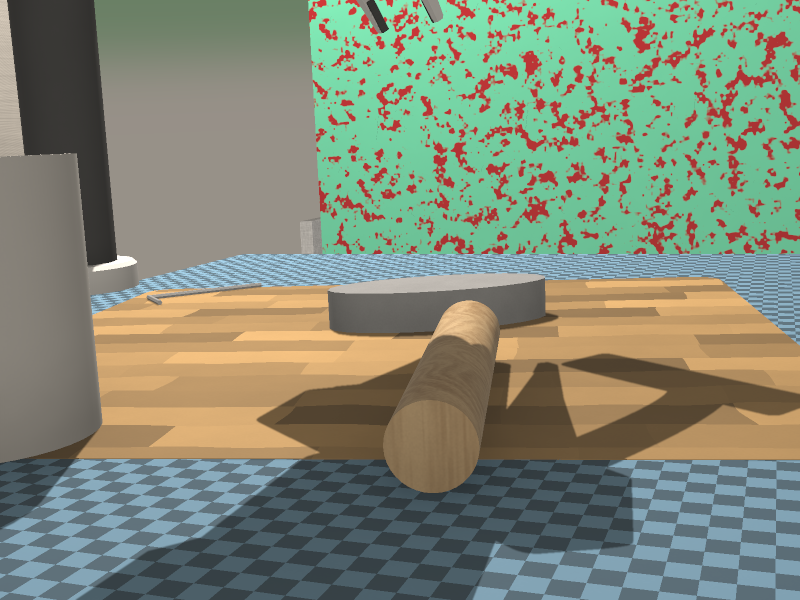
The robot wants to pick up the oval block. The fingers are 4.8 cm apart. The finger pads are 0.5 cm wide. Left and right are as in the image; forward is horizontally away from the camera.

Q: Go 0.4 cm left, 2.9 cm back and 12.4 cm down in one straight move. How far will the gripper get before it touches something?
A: All the way
